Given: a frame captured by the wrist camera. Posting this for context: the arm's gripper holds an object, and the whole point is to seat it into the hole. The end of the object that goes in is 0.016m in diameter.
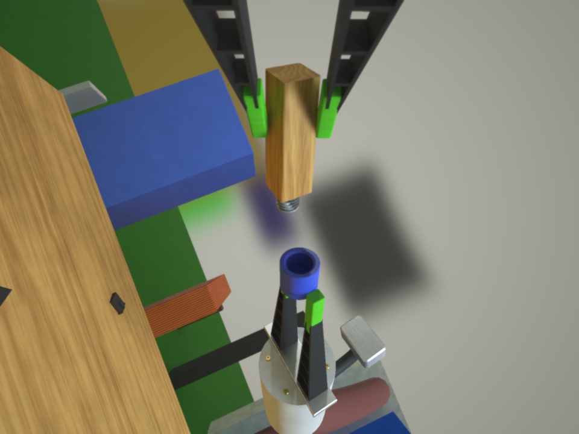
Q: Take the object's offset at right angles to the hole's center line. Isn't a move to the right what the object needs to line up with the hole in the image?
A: Yes

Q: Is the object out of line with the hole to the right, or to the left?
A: left

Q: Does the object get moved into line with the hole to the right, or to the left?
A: right

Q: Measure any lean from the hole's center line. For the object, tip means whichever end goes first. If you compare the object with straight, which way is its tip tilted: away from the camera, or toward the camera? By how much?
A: Away from the camera, 3 degrees

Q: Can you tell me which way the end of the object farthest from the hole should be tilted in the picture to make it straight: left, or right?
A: Left

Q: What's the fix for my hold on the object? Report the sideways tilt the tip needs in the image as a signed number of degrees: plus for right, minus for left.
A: 2°

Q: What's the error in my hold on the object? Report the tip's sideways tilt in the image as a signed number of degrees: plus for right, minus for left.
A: -2°

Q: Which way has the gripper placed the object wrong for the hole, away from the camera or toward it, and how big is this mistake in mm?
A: Away from the camera, 36.3 mm.

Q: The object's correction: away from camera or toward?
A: Toward the camera.

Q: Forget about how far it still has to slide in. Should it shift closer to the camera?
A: Yes
